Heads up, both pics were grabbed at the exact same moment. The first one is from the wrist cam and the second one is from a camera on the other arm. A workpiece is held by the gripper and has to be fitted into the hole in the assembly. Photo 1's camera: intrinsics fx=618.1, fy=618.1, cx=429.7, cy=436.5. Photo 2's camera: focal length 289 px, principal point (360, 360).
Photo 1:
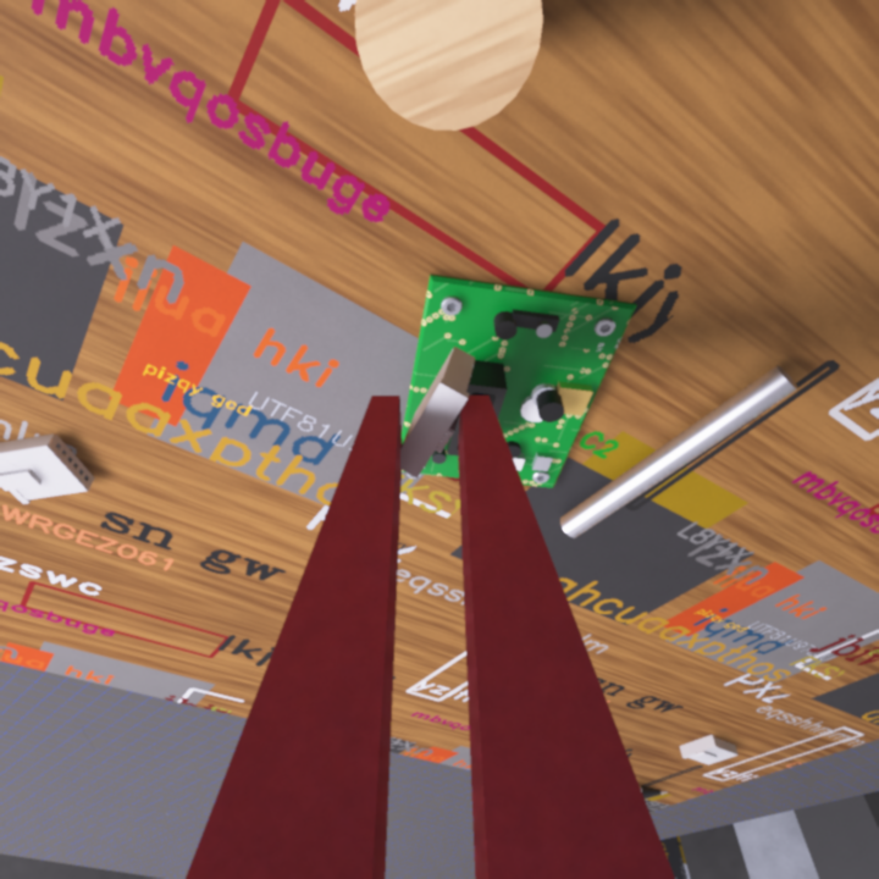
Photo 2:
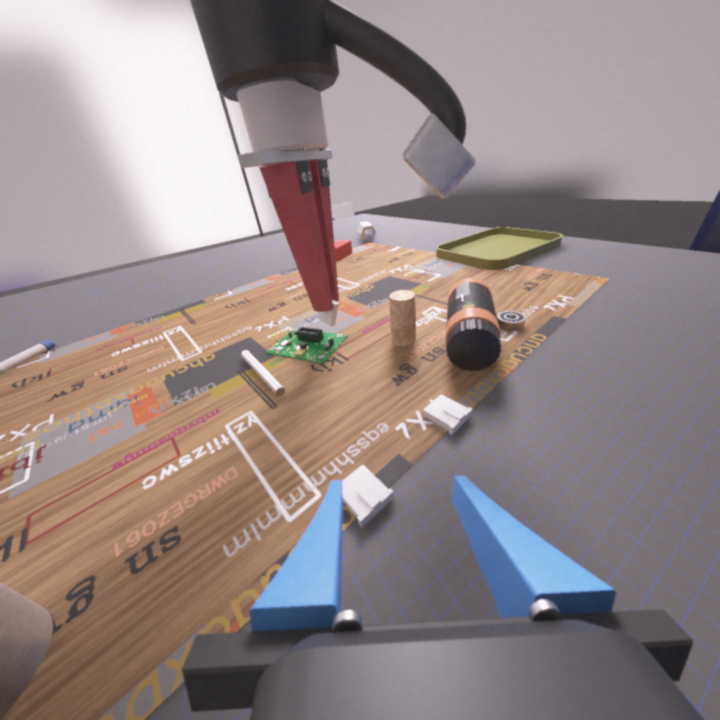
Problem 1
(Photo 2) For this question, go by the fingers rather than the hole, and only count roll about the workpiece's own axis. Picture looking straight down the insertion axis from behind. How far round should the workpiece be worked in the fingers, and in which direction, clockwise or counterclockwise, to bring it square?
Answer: 27.7° counterclockwise

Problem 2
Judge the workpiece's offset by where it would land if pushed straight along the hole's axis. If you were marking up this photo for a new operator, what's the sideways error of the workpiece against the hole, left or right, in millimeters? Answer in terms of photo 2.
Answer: Right, 17 mm

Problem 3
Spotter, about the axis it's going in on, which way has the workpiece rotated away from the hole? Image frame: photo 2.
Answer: Clockwise

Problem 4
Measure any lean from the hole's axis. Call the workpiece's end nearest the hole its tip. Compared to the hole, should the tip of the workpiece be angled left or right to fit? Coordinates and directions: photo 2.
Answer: Right.

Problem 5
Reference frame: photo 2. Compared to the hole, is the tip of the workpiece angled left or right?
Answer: Left.

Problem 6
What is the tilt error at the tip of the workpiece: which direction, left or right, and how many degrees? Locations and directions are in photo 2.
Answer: Left, 18.1°
